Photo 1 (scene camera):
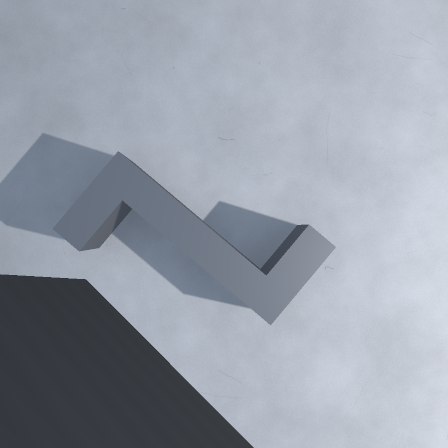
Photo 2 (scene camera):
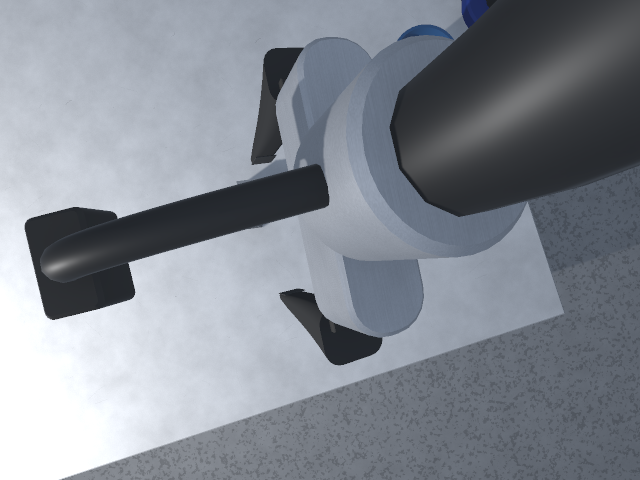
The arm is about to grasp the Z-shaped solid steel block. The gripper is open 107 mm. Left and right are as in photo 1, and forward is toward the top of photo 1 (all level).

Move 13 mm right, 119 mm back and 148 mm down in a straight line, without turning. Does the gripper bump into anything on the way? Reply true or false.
false
